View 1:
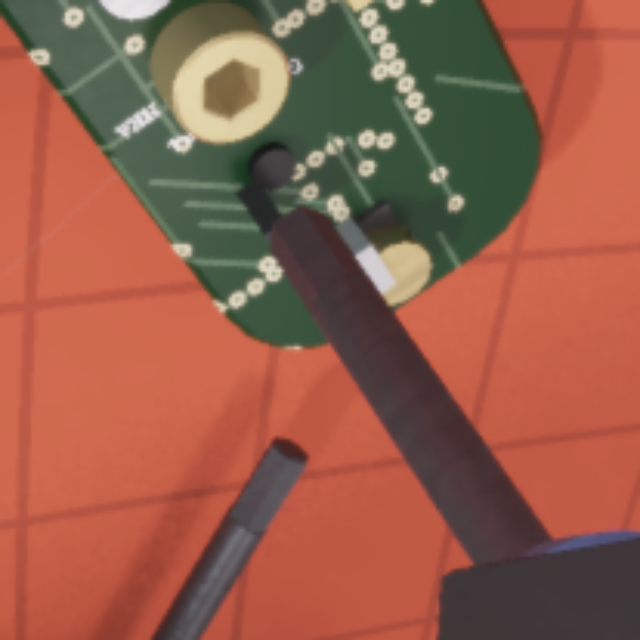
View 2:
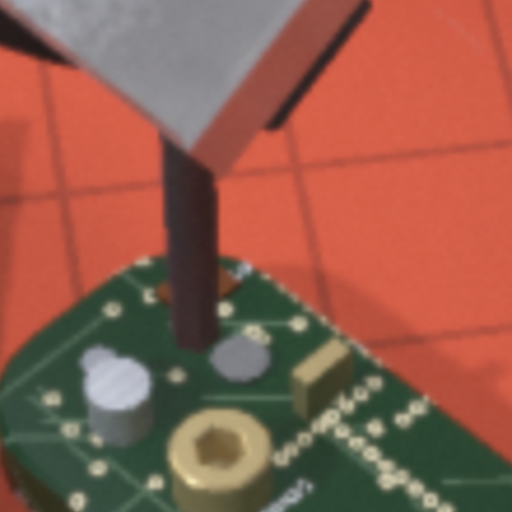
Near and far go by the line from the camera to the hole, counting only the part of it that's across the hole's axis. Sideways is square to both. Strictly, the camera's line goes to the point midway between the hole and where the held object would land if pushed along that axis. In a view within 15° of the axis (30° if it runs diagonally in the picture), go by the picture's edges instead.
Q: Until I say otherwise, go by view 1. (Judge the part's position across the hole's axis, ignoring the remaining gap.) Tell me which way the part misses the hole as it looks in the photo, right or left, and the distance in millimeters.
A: Left, 2.5 millimeters

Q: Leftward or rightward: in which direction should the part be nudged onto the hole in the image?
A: Rightward

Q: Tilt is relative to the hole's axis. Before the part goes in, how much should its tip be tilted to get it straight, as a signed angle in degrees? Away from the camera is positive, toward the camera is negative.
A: +2°
